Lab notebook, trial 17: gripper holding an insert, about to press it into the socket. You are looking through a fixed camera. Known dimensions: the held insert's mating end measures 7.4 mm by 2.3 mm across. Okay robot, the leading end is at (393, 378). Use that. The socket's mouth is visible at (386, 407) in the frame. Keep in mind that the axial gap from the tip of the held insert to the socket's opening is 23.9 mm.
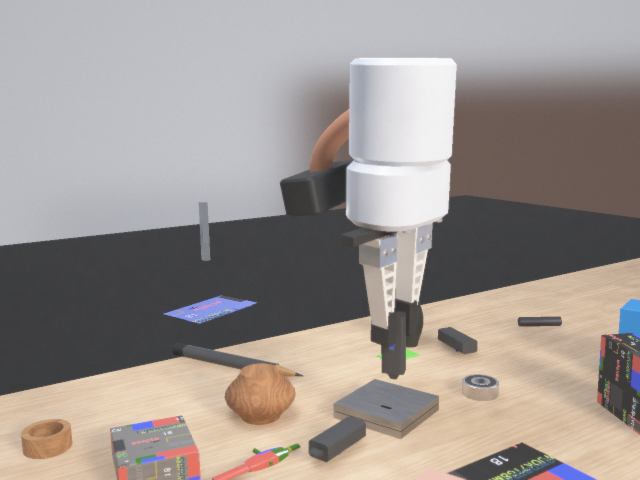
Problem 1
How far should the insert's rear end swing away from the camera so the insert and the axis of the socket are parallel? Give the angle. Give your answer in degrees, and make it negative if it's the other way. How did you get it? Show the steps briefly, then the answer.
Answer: If it were straight, the insert would be seen about 67° from end-on
It's seen about 66° from end-on
Its rear end leans 67 - 66 = 1° toward the camera, so its leading end points away from the camera
Final answer: 1
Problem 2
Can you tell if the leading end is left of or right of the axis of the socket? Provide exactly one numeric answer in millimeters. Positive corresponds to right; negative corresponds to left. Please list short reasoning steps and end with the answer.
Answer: Leading end at (393, 378), socket at (386, 407)
Gap along the axis ≈ 23.9 mm
Pushed straight in, it lands at (393, 413)
Its miss has a component of 7.5 px right
Scale that way ≈ 1.53 px/mm
Offset = 7.5 / 1.53 = 4.9 mm
Final answer: 4.9
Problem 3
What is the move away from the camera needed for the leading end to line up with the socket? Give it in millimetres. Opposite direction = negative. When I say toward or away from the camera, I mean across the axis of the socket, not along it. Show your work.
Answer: Leading end at (393, 378), socket at (386, 407)
Gap along the axis ≈ 23.9 mm
Pushed straight in, it lands at (393, 413)
Its miss has a component of 6.2 px toward the camera
Scale that way ≈ 0.67 px/mm
Offset = 6.2 / 0.67 = 9.3 mm
Final answer: 9.3
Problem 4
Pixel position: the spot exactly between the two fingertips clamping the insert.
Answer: (393, 336)
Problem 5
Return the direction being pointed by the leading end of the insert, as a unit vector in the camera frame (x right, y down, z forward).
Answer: [0.03, 0.98, 0.22]
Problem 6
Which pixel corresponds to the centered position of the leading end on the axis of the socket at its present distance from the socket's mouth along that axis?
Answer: (386, 373)
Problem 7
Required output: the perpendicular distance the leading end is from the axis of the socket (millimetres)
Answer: 10.6
